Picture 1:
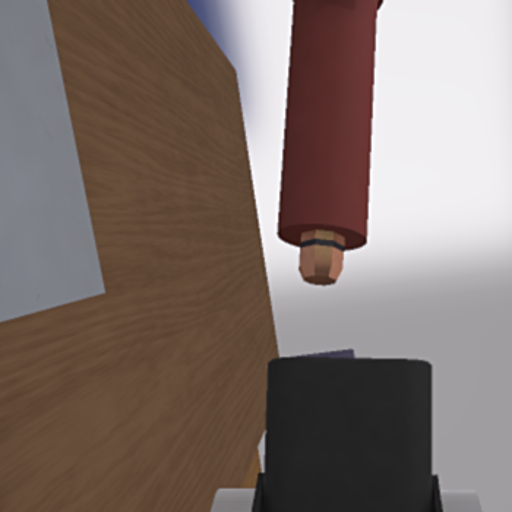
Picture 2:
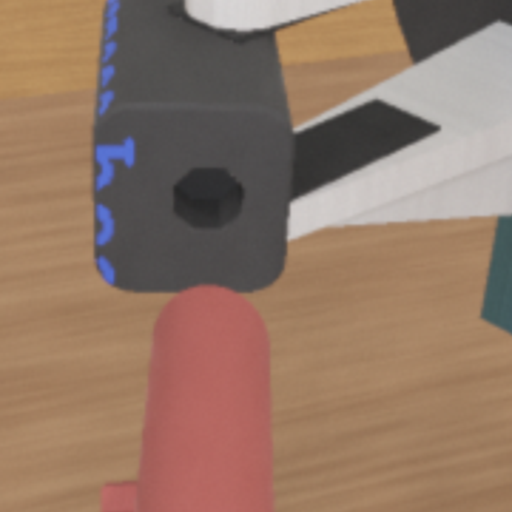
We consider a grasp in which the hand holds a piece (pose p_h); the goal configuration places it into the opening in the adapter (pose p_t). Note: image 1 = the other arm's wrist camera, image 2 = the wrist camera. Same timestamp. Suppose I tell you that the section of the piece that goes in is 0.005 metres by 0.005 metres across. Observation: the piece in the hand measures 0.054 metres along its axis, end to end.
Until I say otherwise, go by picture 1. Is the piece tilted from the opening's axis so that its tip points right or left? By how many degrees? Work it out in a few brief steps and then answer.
Tip at (319, 280)
30 mm back along its center line: (332, 52)
If it were straight, that would be at (325, 44)
The difference has a component of 7.2 px right
At about 8.04 px/mm, that's 7.2 / 8.04 = 0.9 mm
Its tail end leans asin(0.9 / 30) = 2° that way, so its tip points left
Answer: 2° left
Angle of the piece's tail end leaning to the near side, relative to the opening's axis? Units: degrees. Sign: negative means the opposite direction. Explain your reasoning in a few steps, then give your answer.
Tip at (319, 280)
30 mm back along its center line: (332, 52)
If it were straight, that would be at (325, 44)
The difference has a component of 7.7 px to the far side
At about 4.66 px/mm, that's 7.7 / 4.66 = 1.7 mm
Its tail end leans asin(1.7 / 30) = 3° that way, so its tip points to the near side
Answer: -3
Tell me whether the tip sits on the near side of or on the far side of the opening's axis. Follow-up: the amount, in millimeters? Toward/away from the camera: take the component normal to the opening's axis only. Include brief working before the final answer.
Picture 1: tip at (319, 280), opening at (354, 365)
Picture 2: tip at (212, 308), opening at (208, 200)
Let g be the gap along the axis, d the offset away from picture 1's camera, and s the offset to the right in picture 1
s ≈ -4.2 mm
In picture 1 it looks 9.9 mm out along the axis: 0.99 g - 0.13 d = 9.9
In picture 2 it looks -0.2 mm across the axis (right is positive): -1.0 d + 0.07 s = -0.2
Solving: g = 10.0 mm, d = -0.1 mm
Answer: 0.1 mm to the near side
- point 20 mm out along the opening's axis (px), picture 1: (357, 200)
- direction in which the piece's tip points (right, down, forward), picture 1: [-0.04, 0.98, -0.19]
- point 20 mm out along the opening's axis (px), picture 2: (217, 338)
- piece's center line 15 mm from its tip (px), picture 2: (208, 423)
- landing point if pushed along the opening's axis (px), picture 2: (208, 243)
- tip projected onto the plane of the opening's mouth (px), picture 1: (317, 364)
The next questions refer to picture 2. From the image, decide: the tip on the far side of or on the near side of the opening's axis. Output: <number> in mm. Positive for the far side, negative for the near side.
4.2
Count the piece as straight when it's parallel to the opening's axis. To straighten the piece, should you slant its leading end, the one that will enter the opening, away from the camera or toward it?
toward
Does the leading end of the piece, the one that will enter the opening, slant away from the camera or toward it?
away
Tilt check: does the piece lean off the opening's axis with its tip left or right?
right
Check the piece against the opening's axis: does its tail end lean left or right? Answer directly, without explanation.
left
